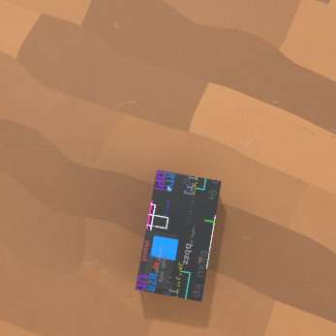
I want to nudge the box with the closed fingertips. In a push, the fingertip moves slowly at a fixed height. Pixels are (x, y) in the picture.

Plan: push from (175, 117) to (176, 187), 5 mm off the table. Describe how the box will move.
It slides along with almost no turn.
